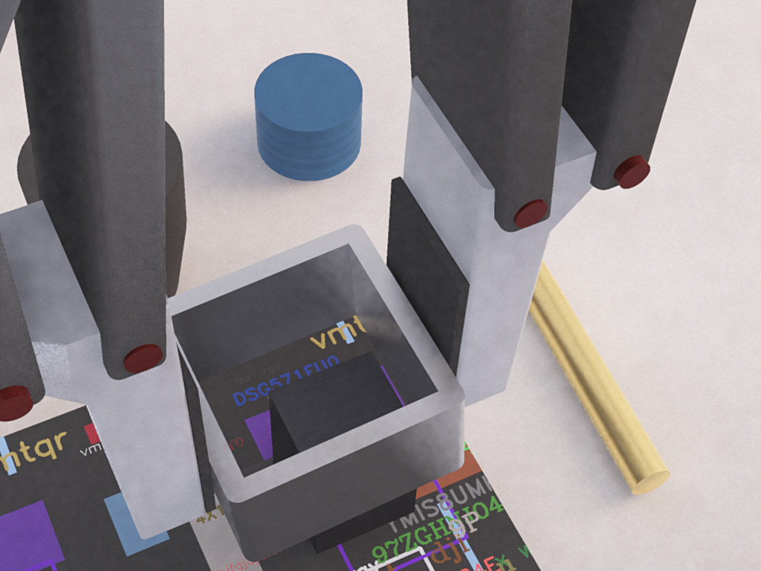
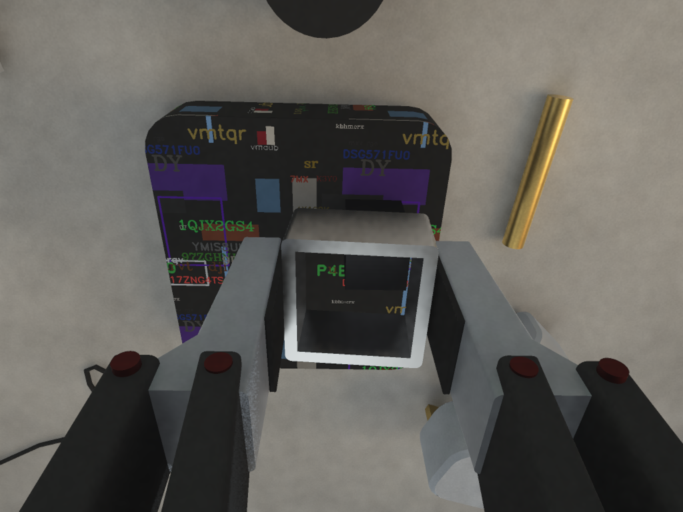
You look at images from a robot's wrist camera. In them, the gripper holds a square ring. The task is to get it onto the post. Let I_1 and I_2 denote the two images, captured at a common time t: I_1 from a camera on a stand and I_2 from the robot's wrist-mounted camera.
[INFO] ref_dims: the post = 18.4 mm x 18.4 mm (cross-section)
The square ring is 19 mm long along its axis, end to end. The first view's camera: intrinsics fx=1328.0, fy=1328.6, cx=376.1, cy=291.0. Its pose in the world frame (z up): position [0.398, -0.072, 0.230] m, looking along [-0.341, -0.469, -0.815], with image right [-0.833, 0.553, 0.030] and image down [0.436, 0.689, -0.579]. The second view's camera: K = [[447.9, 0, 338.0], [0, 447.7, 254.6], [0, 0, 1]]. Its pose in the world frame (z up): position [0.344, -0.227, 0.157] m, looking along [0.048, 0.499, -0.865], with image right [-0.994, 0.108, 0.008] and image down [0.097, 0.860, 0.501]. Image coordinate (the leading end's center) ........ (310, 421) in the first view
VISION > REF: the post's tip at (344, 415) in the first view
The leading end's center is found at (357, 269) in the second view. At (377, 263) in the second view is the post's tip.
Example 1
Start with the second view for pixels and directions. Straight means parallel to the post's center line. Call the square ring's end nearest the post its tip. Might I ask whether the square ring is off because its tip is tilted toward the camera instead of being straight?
No

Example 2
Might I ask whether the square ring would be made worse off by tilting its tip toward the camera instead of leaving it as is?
No

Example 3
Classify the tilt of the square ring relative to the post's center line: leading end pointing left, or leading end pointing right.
Right

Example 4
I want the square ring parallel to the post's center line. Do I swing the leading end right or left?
Left
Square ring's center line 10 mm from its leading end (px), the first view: (305, 387)
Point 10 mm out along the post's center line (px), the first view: (345, 382)
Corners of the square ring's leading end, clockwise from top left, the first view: (162, 379), (365, 293), (468, 465), (248, 566)
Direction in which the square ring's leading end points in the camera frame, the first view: [0.04, 0.58, 0.81]
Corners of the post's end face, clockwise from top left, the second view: (347, 234), (412, 236), (406, 290), (344, 289)
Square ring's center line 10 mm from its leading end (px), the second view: (356, 288)
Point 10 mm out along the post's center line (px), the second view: (380, 283)
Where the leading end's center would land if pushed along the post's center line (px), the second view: (357, 263)
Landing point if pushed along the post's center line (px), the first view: (311, 430)

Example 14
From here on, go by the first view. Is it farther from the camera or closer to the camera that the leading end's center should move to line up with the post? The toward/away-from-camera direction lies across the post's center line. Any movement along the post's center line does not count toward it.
Farther

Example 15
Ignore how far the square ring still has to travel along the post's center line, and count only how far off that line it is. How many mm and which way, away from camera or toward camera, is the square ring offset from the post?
2.7 mm toward the camera.

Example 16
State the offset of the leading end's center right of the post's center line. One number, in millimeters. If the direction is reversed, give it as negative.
-5.3

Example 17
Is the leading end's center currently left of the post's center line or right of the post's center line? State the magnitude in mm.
5.3 mm left

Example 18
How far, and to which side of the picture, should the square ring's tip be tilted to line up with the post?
4° to the left
